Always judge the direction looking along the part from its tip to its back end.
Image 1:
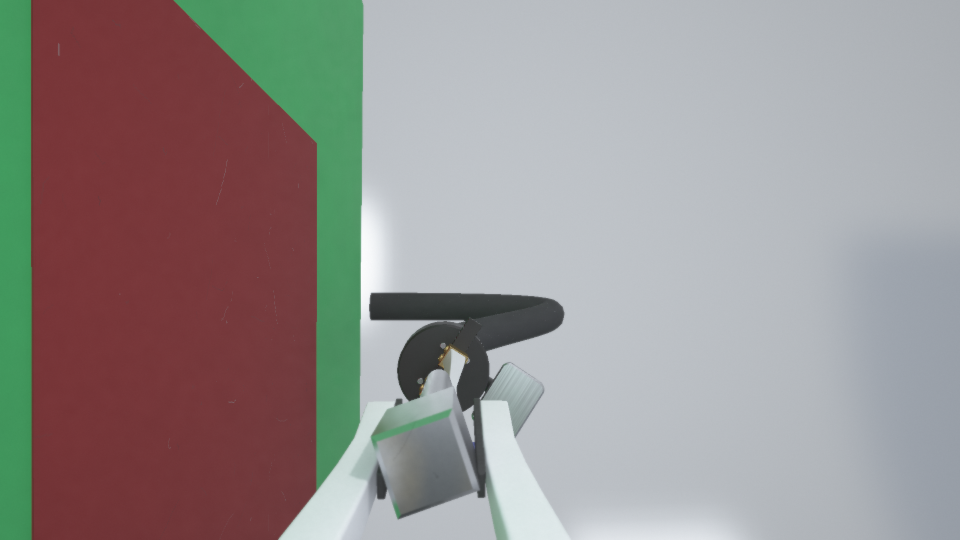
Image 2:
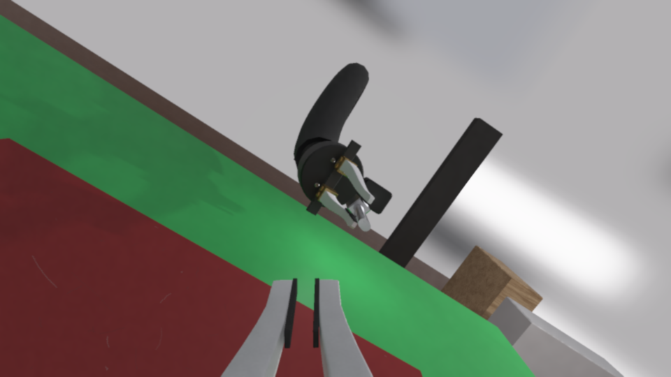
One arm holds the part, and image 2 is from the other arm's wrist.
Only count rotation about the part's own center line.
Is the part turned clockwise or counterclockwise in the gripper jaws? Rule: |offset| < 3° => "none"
clockwise

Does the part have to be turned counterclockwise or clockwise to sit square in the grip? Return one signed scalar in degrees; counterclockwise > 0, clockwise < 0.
19
